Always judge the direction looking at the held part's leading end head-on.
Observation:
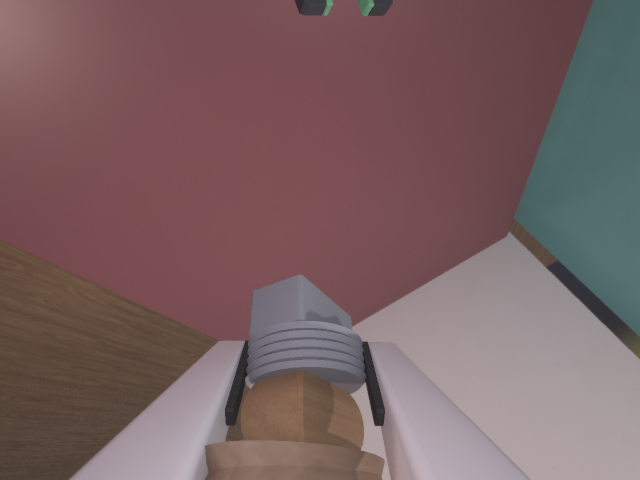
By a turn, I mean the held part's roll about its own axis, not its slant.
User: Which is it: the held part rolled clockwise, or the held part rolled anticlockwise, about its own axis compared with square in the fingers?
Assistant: clockwise
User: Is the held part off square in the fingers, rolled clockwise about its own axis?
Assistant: yes
